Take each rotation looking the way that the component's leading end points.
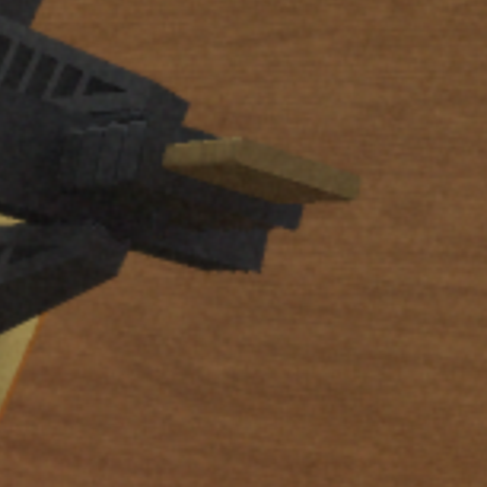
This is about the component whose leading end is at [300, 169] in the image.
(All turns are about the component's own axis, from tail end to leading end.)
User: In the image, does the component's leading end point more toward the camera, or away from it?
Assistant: toward
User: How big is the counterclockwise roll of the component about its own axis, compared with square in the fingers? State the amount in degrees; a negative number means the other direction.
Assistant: -12.7
